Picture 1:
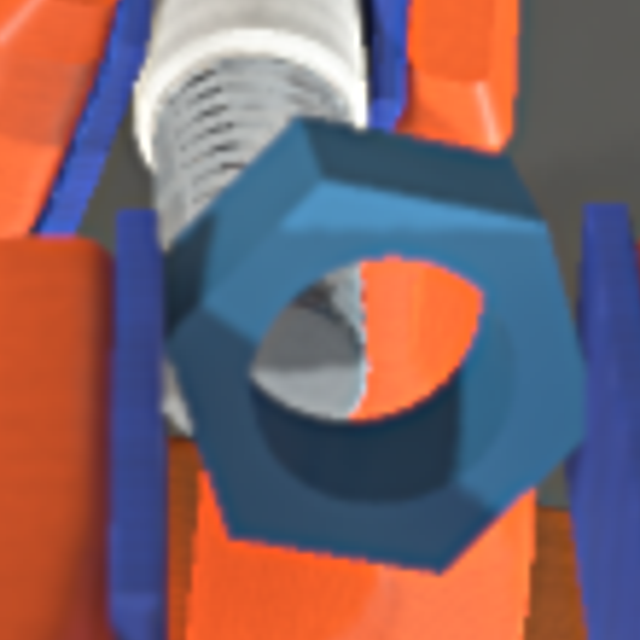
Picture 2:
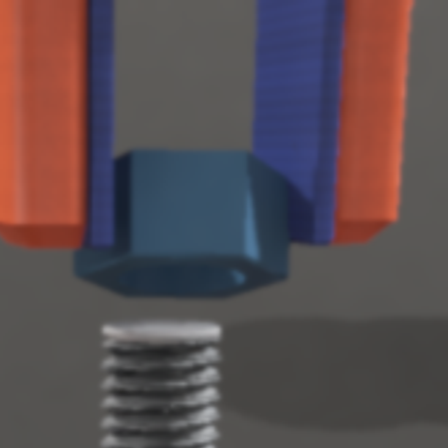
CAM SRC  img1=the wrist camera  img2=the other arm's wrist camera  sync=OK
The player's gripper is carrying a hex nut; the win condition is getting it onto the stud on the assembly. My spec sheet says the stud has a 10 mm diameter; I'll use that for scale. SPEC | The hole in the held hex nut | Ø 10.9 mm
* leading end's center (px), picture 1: [355, 303]
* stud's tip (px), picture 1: [261, 379]
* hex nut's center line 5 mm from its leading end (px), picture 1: [372, 349]
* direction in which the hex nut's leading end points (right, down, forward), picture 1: [-0.11, -0.40, 0.91]
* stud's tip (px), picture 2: [161, 325]
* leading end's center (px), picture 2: [181, 279]
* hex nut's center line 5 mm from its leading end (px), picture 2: [182, 220]
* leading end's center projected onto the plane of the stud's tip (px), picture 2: [180, 316]
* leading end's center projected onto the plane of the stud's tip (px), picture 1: [352, 258]
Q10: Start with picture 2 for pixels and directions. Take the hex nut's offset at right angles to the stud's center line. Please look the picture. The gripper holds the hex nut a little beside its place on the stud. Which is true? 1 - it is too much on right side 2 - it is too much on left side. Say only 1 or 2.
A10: 1
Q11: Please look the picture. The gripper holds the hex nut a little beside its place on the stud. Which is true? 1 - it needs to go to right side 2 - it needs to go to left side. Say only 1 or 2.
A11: 2
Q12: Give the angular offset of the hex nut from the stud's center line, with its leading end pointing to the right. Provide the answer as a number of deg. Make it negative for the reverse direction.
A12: 0
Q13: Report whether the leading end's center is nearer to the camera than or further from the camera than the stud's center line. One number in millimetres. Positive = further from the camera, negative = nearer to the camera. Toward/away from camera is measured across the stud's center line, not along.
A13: +7.7
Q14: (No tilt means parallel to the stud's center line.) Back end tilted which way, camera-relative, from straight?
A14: Away from the camera.
